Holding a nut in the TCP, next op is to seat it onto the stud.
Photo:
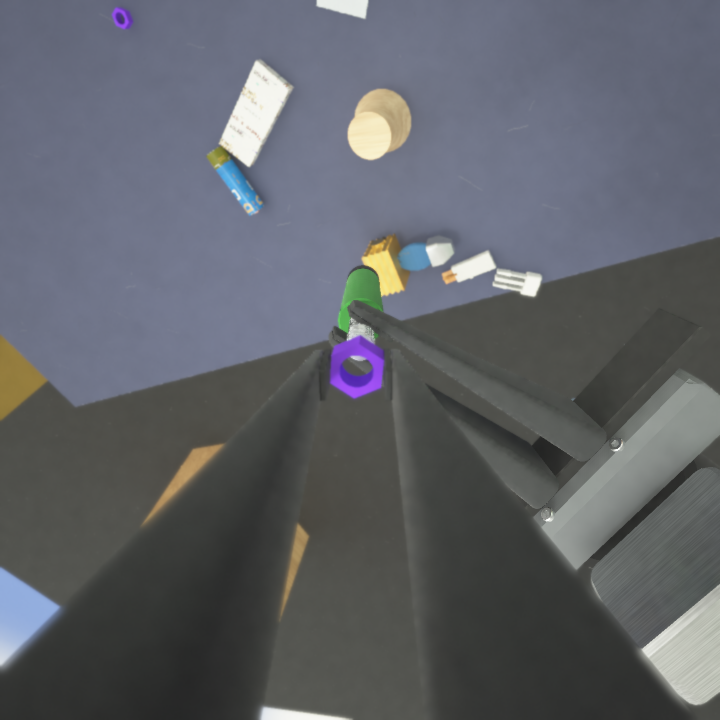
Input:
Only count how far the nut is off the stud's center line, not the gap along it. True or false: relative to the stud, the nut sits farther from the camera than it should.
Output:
True
